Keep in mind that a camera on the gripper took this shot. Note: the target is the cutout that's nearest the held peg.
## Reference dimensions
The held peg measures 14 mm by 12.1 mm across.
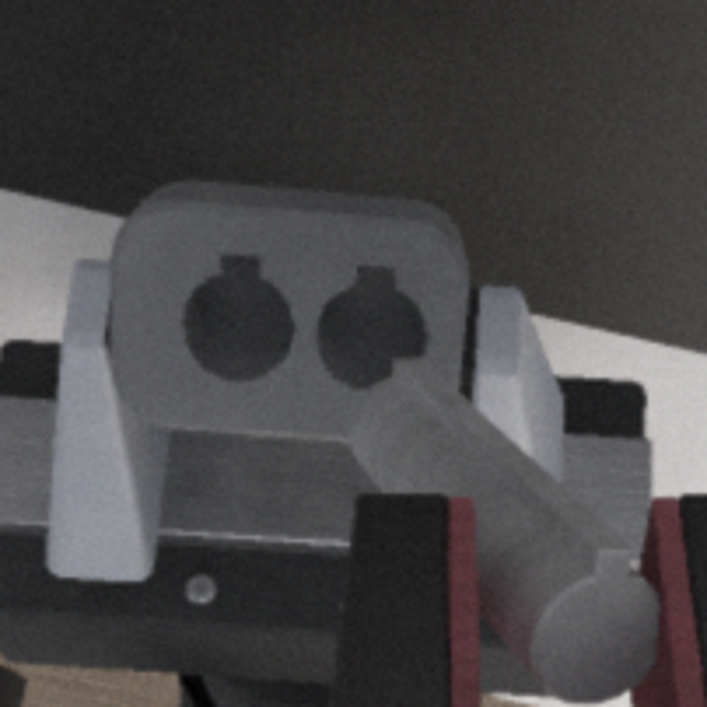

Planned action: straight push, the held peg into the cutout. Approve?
No. Swing the held peg's rear end 18° to the left, pivoting on its tip. Roll it 2° anticlockwise, as seen from its rear end. Shift the held peg 3.9 mm to the left and 4.3 mm toward the viewer. Then push it straight in.
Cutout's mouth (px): x=371, y=338
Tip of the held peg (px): x=398, y=426

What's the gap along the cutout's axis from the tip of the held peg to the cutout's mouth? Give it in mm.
Can't tell exactly from nearly end-on: probably 16 to 36 mm. A look from the side would settle it.
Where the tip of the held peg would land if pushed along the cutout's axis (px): x=400, y=373
